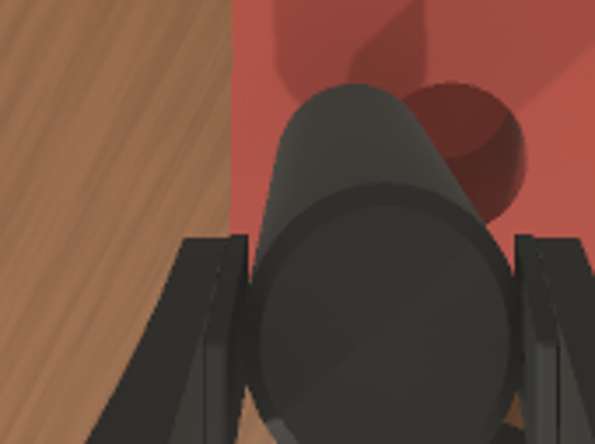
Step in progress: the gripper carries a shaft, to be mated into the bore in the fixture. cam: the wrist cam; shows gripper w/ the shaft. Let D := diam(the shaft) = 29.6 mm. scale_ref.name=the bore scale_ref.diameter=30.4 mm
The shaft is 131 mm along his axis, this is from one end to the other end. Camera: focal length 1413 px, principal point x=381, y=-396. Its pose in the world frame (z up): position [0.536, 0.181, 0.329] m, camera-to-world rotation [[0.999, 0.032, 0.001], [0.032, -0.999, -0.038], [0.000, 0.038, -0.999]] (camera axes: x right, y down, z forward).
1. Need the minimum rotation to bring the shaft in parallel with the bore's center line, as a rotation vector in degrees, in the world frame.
[16, -2, 0]
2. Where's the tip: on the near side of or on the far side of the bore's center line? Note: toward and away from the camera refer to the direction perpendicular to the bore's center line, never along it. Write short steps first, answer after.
Tip at x=352, y=163, bore at x=450, y=158
Gap along the axis ≈ 7.9 mm
Pushed straight in, it lands at x=353, y=146
Its miss has a component of 15.1 px to the near side
Scale that way ≈ 4.97 px/mm
Offset = 15.1 / 4.97 = 3.0 mm
So: Near side
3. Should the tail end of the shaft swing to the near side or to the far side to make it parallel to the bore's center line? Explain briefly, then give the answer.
Tip at x=352, y=163
50 mm back along its center line: x=360, y=207
If it were straight, that would be at x=346, y=301
The difference has a component of 87.4 px to the near side
At about 6.23 px/mm, that's 87.4 / 6.23 = 14.0 mm
Its tail end leans asin(14.0 / 50) = 16° that way, so its tip points to the far side
So: Far side
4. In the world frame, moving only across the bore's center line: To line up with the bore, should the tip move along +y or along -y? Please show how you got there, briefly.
Move right ≈ 19.1 mm, along [1.00, 0.07, 0.00]
Move to the far side ≈ 3.0 mm, along [0.07, -1.00, 0.00]
y: 19.1 × 0.07 + 3.0 × -1.0 = -1.7 mm
So: -y
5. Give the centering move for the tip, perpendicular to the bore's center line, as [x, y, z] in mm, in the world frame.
[19.3, -1.8, 0.0]
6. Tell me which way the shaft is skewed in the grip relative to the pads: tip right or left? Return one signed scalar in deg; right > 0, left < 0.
-3
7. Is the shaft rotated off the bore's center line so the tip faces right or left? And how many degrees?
Left, 3°
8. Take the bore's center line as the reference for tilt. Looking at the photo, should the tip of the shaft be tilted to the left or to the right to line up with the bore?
To the right.
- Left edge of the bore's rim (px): x=374, y=160
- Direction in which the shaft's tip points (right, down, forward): [-0.04, 0.25, 0.97]
